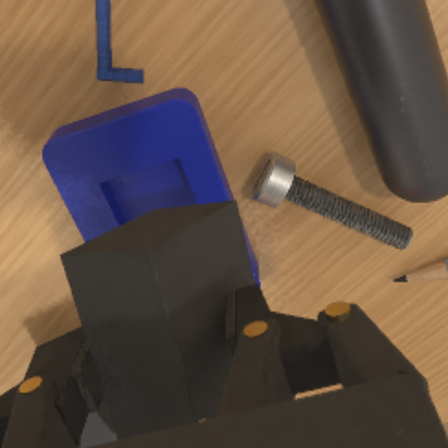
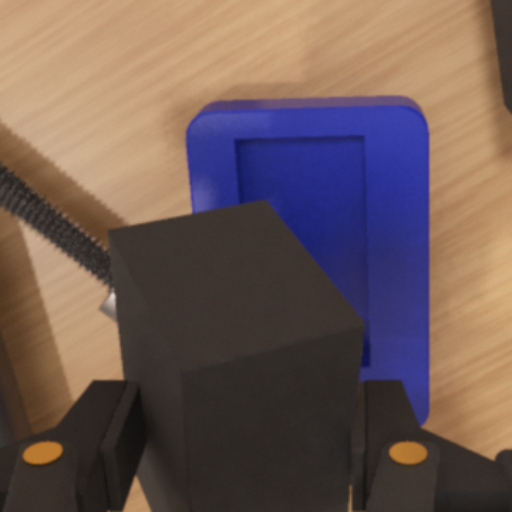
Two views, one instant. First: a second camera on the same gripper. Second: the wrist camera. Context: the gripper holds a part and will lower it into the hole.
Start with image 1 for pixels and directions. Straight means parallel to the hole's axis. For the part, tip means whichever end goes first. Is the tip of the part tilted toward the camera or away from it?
away

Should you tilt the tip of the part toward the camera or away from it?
toward

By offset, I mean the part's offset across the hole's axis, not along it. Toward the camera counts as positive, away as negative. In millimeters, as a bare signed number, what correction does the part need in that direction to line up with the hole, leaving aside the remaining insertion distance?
-7

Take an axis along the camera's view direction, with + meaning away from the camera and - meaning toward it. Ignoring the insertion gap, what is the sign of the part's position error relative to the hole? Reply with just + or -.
-

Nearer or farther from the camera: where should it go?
farther

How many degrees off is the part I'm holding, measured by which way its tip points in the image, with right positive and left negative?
31°

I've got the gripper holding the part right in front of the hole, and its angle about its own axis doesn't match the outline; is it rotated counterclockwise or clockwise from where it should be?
It's rotated 2° clockwise from where it should be.

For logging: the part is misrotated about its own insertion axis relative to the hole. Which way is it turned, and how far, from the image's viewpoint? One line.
clockwise 2 degrees

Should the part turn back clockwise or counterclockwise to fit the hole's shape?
counterclockwise

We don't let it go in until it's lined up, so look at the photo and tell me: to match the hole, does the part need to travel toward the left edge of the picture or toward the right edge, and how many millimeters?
Toward the left edge, 14 mm

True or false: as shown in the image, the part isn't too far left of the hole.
True
